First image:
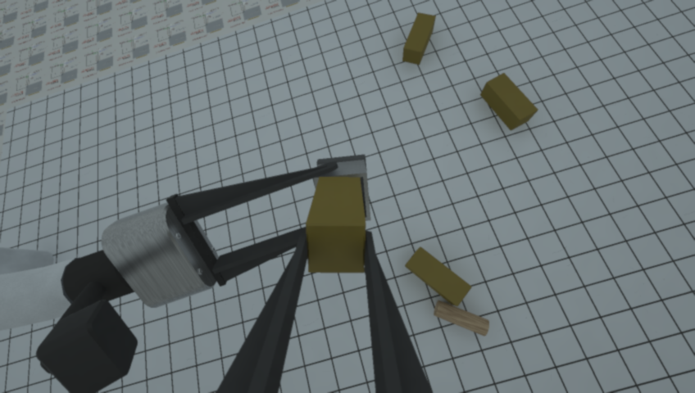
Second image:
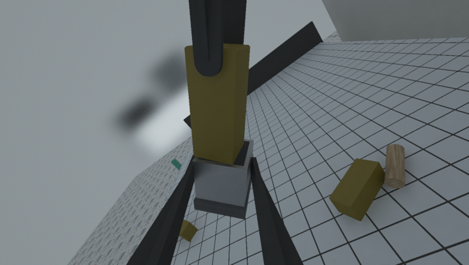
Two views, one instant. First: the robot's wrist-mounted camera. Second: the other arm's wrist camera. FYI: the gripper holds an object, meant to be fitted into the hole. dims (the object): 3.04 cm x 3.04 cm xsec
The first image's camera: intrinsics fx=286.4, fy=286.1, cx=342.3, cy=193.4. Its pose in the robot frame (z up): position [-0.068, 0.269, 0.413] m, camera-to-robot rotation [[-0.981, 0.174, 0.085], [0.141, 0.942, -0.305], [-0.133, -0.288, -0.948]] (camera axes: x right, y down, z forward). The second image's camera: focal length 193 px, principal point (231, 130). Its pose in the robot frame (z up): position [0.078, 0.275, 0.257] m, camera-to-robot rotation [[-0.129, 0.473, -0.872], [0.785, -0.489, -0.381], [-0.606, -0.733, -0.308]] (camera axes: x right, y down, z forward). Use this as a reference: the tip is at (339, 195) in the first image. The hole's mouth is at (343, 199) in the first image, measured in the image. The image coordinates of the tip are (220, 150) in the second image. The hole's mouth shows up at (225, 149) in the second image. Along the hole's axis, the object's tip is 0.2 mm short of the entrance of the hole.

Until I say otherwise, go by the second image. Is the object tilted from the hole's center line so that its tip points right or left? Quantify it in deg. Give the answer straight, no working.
0 deg
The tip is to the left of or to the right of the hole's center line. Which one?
left
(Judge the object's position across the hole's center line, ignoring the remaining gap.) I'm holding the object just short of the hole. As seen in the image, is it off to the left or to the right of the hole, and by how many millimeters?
To the left, 4.5 mm
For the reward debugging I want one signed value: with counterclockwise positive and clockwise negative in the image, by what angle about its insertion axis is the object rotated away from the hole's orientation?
-6°
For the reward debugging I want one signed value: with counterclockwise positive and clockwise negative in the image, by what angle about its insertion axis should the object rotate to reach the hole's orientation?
6°
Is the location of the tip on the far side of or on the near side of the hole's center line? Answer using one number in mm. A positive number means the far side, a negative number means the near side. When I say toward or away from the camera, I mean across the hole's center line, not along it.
-1.2
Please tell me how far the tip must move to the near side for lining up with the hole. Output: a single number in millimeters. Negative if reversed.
-1.2
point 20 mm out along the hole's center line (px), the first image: (342, 210)
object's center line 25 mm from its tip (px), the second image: (220, 121)
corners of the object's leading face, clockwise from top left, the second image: (210, 138), (242, 144), (231, 165), (195, 156)
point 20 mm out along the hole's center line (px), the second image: (226, 127)
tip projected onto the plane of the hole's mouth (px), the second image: (220, 150)
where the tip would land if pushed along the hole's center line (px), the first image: (339, 195)
